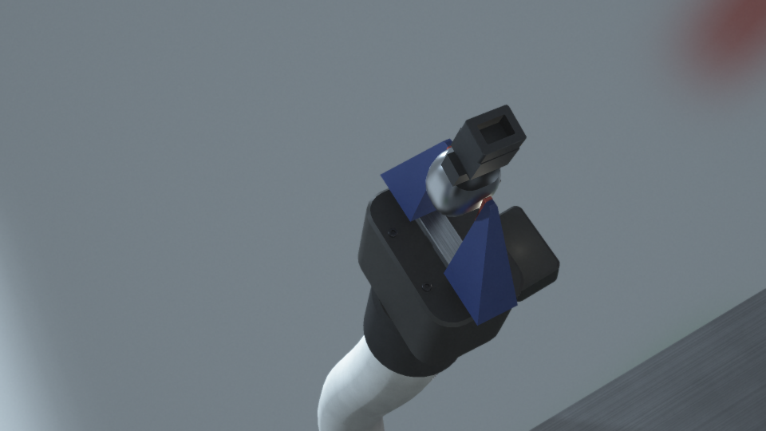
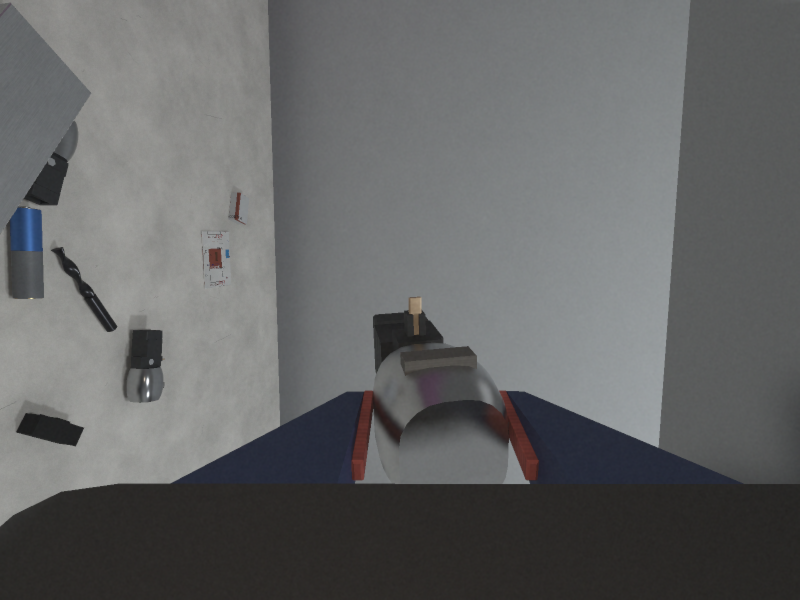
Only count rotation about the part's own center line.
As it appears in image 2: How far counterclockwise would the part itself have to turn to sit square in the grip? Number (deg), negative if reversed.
-2

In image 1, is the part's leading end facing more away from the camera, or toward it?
toward

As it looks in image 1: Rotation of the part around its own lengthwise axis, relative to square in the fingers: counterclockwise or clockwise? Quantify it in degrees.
2° clockwise
